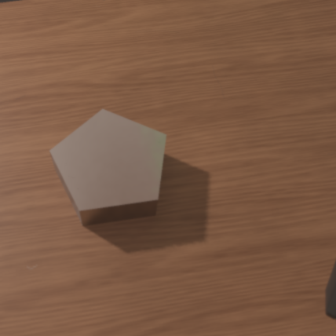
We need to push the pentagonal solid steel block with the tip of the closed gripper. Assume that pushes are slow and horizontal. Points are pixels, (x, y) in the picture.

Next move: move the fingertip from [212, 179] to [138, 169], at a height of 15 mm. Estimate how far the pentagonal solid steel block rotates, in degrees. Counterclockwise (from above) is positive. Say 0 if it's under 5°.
0
